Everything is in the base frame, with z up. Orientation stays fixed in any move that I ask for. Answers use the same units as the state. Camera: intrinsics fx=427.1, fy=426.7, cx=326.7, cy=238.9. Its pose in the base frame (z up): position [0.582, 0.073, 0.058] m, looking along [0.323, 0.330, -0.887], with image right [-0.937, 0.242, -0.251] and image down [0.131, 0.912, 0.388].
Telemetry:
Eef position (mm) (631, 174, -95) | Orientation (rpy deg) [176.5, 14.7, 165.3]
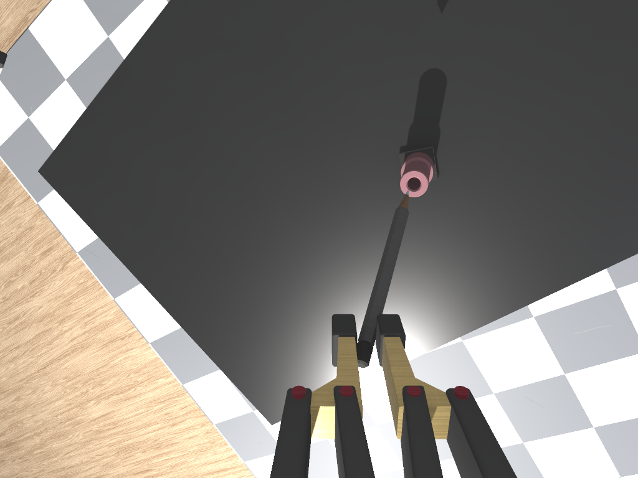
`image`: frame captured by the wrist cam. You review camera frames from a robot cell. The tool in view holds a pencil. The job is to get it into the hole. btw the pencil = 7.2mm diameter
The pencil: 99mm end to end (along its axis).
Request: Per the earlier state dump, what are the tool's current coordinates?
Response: (631, 174, -95)

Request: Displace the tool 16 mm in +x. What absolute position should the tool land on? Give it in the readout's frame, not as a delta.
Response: (647, 174, -95)

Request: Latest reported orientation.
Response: [176.5, 14.7, 165.3]

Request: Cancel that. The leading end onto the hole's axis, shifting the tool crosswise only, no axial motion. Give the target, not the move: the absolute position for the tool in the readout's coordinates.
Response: (631, 178, -95)
